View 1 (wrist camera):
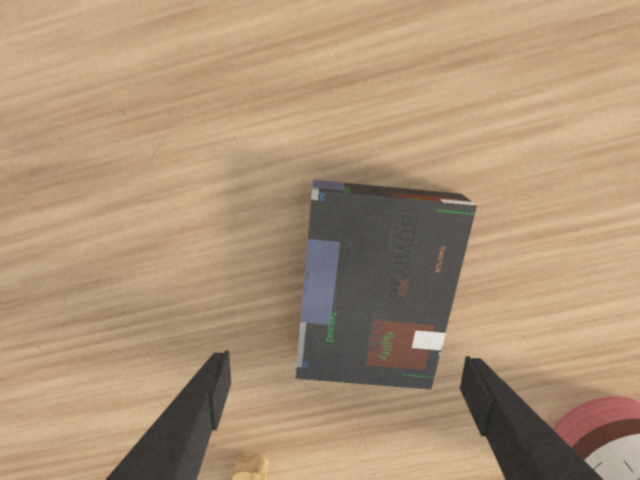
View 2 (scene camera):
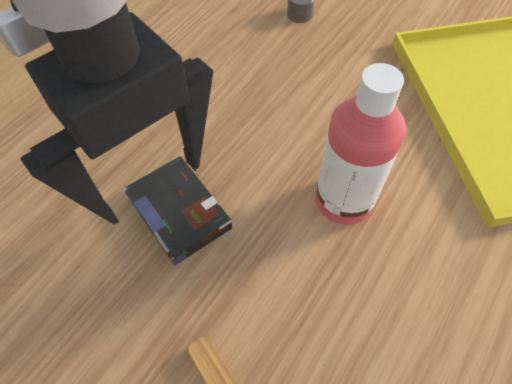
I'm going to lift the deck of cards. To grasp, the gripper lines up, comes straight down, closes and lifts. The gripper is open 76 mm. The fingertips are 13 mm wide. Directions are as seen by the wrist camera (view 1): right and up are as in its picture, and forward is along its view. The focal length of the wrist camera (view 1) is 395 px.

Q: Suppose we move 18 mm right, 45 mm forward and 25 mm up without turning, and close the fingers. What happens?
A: It's held firmly, and lifts cleanly.

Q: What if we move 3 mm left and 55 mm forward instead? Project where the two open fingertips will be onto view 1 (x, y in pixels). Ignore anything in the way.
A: (250, 329) and (413, 332)
